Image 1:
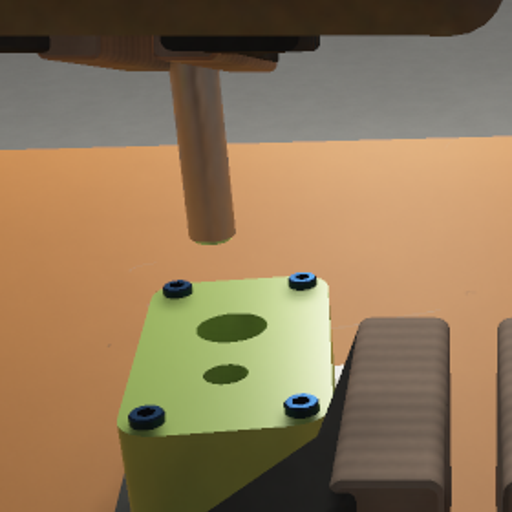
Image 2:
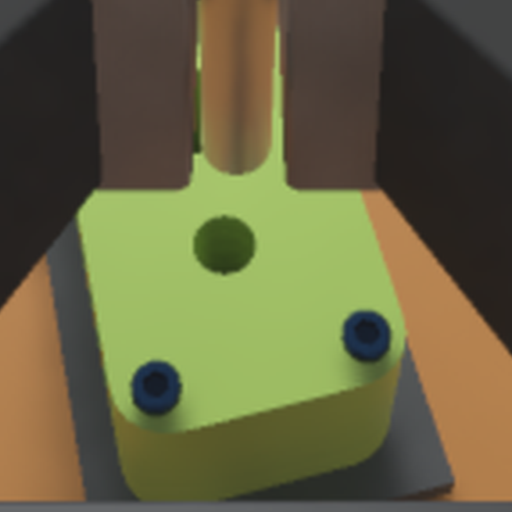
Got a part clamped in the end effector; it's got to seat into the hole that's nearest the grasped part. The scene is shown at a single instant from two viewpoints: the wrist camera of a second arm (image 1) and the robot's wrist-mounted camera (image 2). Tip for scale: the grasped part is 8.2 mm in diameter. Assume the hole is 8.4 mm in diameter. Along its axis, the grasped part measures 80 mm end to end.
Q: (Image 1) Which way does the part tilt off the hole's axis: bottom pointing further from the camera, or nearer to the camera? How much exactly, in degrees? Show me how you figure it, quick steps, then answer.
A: Bottom at [212, 238]
30 mm back along its center line: [194, 69]
If it were straight, that would be at [193, 69]
The difference has a component of 0.2 px nearer to the camera
At about 1.33 px/mm, that's 0.2 / 1.33 = 0.2 mm
Its tail end leans asin(0.2 / 30) = 0° that way
=> 0°
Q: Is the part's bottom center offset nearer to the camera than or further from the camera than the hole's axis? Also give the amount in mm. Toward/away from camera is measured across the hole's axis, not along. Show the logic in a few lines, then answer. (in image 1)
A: Image 1: bottom at [212, 238], hole at [225, 374]
Image 2: bottom at [236, 147], hole at [224, 244]
Let g be the gap along the axis, d the offset away from image 1's camera, and s the offset to the right in image 1
s ≈ 0.5 mm
In image 1 it looks 24.1 mm out along the axis: 0.9 g + 0.44 d = 24.1
In image 2 it looks 10.8 mm out along the axis: 0.47 g + 0.83 d + 0.29 s = 10.8
Solving: g = 28.4 mm, d = -3.2 mm
=> 3.2 mm nearer
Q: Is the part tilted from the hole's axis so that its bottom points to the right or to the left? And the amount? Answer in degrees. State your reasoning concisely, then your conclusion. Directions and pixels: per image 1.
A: Bottom at [212, 238]
30 mm back along its center line: [194, 69]
If it were straight, that would be at [193, 69]
The difference has a component of 0.6 px to the right
At about 6.12 px/mm, that's 0.6 / 6.12 = 0.1 mm
Its tail end leans asin(0.1 / 30) = 0° that way
=> 0°
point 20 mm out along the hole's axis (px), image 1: [214, 275]
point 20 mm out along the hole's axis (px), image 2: [223, 164]
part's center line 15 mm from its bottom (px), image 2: [237, 73]
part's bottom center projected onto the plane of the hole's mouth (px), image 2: [235, 264]
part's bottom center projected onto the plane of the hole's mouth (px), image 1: [229, 381]
